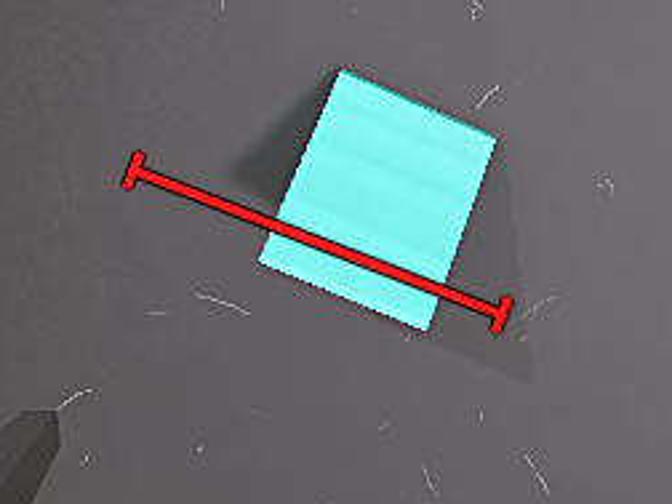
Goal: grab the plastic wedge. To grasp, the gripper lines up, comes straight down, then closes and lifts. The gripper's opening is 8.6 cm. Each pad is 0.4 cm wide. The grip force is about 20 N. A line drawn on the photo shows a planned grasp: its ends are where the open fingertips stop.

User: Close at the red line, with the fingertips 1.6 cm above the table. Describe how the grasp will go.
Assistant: It's held firmly, and lifts cleanly.
